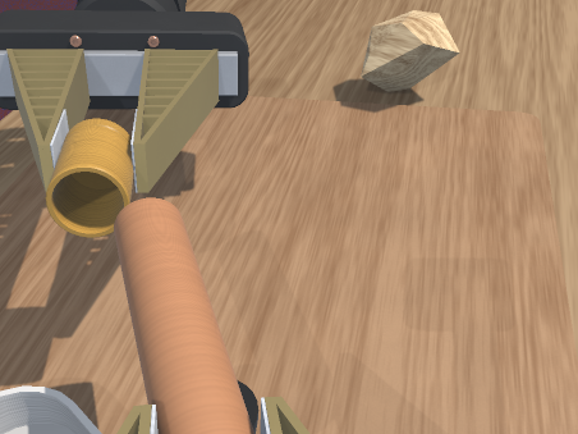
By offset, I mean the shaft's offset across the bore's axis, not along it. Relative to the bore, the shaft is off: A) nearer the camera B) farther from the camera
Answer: B
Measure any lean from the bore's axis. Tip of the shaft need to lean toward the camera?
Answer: No
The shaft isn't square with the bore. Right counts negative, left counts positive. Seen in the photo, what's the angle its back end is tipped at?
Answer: -11.1°
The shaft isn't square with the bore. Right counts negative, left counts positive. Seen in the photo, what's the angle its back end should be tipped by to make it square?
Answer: 11.1°
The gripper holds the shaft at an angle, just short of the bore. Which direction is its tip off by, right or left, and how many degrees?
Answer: Left, 11.1 degrees
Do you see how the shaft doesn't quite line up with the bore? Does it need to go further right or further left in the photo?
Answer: It needs to go further left.
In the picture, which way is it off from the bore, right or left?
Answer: right
